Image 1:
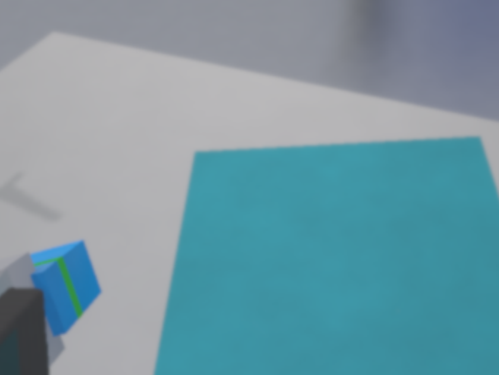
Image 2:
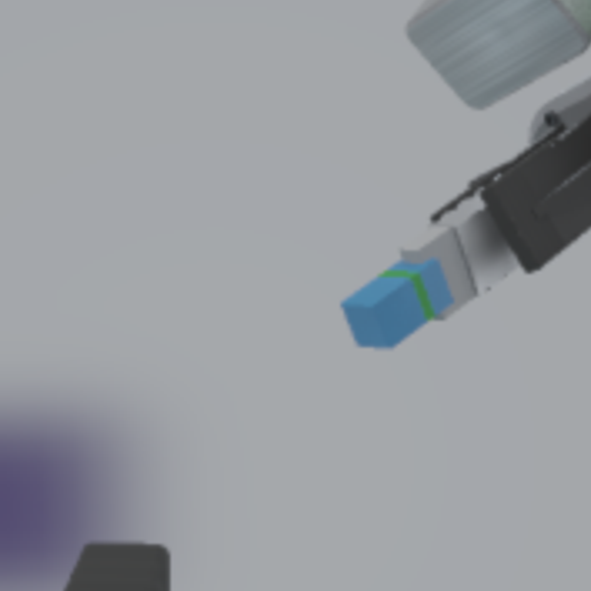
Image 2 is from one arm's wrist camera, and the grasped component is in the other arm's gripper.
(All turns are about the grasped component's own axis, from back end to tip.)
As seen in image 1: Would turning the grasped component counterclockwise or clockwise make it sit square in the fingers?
Clockwise

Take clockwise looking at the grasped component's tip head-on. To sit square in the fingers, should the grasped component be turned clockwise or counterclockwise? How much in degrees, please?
Counterclockwise, 17°

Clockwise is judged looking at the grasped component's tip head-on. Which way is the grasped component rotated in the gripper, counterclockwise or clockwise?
Clockwise

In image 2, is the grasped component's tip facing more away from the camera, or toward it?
Toward

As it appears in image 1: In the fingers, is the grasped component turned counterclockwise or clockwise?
Counterclockwise
